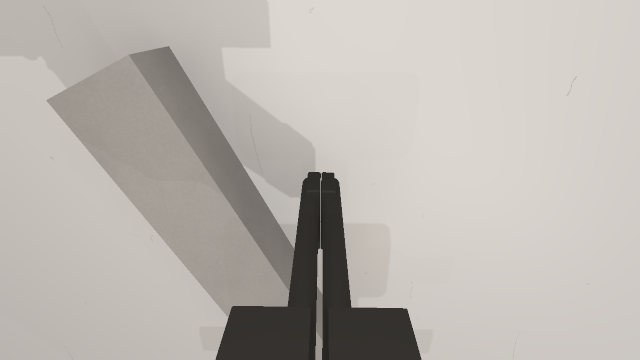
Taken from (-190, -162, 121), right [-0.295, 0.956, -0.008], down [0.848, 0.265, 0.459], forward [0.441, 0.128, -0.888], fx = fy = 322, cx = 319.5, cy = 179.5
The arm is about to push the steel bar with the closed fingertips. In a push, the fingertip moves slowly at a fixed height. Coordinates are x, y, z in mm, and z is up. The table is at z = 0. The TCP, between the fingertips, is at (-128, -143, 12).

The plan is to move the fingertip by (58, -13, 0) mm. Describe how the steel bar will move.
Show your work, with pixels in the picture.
The push goes from (320, 200) to (257, 295).
In the picture, it goes mostly down.
The center of mass is at (231, 236).
The push's line passes right of the center of mass.
Pushing down, right of the center of mass, turns it clockwise.
Answer: It slides, and turns clockwise by about 20° (seen from above).
